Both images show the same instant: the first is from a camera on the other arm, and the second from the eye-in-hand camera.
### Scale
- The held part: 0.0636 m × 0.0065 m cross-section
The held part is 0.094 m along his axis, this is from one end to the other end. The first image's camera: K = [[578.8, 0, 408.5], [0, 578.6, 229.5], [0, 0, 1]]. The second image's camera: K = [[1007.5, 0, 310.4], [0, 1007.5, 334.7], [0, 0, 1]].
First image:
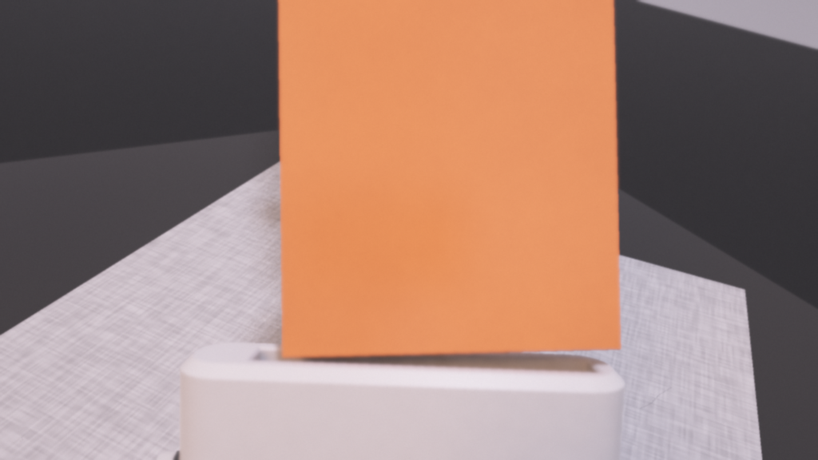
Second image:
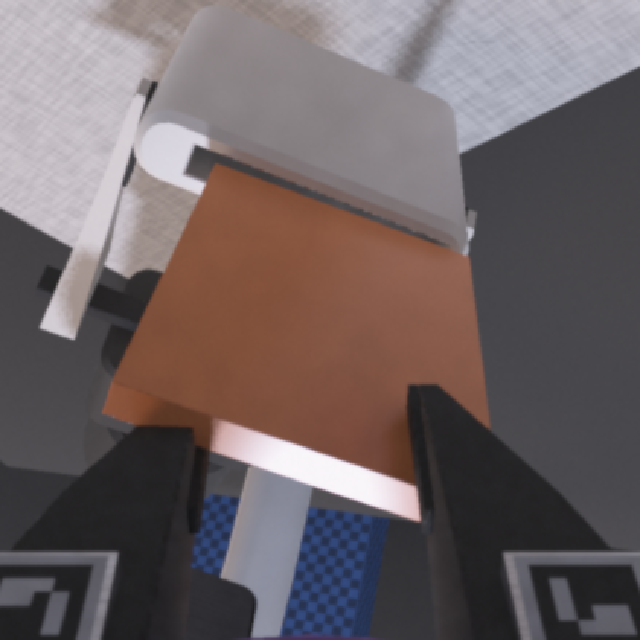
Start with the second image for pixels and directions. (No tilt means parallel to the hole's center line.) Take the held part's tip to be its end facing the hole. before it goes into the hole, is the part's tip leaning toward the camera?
no
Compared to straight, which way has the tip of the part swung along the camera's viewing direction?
Away from the camera
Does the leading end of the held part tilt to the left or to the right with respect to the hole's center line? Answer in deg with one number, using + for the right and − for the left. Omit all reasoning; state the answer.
1
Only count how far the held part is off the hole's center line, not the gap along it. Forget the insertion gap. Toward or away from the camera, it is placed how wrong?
Too far away from the camera
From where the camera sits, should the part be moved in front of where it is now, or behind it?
in front
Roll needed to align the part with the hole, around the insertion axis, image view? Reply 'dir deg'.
cw 3
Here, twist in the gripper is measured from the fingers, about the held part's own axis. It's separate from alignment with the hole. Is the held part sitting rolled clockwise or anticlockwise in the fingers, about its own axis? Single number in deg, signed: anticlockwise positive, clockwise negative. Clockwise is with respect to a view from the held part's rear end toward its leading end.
-20
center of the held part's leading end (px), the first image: (451, 350)
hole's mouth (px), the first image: (424, 359)
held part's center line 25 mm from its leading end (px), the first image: (449, 220)
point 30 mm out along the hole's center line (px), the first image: (430, 203)
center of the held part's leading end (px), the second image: (339, 222)
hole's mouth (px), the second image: (319, 210)
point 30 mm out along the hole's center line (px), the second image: (310, 279)
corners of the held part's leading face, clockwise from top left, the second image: (215, 162), (469, 256), (458, 279), (207, 186)
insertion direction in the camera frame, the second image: [0.07, -0.59, 0.81]
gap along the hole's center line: 1.9 mm
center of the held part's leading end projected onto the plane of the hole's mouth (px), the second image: (339, 218)
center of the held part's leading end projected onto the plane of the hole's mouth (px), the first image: (451, 360)
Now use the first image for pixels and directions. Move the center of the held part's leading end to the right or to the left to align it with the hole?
left
